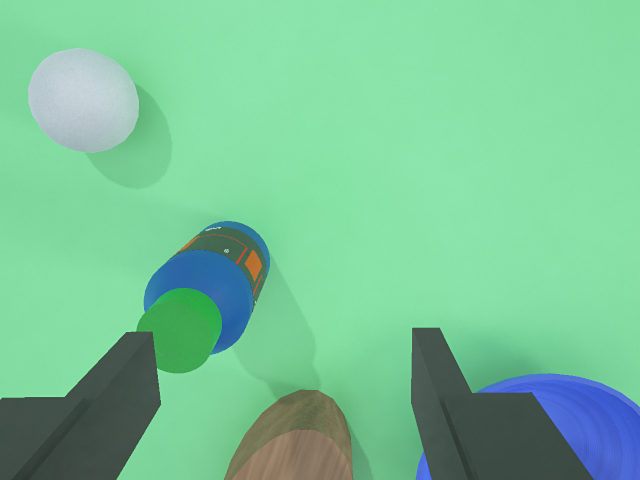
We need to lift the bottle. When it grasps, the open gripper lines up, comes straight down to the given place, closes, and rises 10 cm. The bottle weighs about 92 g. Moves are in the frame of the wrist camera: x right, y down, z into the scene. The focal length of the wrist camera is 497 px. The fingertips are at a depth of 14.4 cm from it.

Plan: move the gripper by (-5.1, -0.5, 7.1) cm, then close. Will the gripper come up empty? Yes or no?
No

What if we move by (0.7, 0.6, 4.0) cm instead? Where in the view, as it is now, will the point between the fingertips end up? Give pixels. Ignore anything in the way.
(310, 354)

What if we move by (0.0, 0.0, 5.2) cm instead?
(293, 331)

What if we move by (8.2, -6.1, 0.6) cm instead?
(555, 156)
